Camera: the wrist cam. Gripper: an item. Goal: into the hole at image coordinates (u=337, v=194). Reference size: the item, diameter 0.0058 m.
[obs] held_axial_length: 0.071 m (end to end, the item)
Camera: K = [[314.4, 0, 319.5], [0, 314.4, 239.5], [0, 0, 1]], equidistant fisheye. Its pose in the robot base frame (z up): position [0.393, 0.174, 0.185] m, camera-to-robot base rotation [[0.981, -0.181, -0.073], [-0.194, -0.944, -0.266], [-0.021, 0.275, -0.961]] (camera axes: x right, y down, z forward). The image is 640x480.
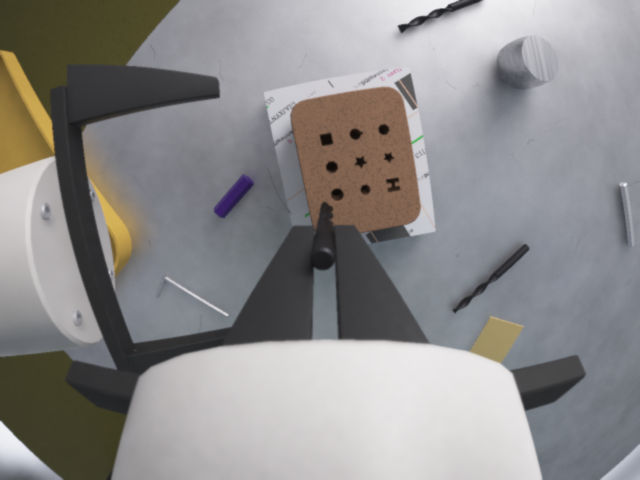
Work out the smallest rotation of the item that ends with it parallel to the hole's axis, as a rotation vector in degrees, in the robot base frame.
[0, 1, 0]

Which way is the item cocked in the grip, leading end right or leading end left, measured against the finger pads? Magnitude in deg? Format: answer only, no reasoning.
Right, 2 degrees

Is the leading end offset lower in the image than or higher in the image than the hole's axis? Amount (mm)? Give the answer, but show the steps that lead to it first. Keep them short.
Leading end at x=326, y=207, hole at x=337, y=194
Gap along the axis ≈ 6.8 mm
Pushed straight in, it lands at x=326, y=204
Its miss has a component of 9.9 px toward the bottom of the picture
Scale that way ≈ 2.08 px/mm
Offset = 9.9 / 2.08 = 4.8 mm
Final answer: Lower, 4.8 mm

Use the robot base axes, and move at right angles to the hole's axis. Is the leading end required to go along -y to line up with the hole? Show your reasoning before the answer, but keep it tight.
Move right ≈ 4.9 mm, along [0.98, -0.19, 0.00]
Move toward the bottom of the picture ≈ -4.8 mm, along [-0.19, -0.98, 0.00]
y: 4.9 × -0.19 + -4.8 × -0.98 = 3.8 mm
Final answer: No

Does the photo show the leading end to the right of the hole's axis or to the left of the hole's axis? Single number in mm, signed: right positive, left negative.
-4.9

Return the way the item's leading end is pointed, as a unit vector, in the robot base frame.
[0.02, 0.00, -1.00]

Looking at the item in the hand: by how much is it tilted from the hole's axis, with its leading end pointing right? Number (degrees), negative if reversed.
1

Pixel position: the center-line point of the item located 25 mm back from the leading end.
x=325, y=218

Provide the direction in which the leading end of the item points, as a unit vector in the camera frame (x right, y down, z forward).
[0.04, -0.28, 0.96]

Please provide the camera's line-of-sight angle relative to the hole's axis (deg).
8 degrees

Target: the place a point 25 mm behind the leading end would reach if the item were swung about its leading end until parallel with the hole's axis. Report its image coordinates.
x=326, y=218

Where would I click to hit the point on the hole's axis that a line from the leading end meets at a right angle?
x=337, y=196
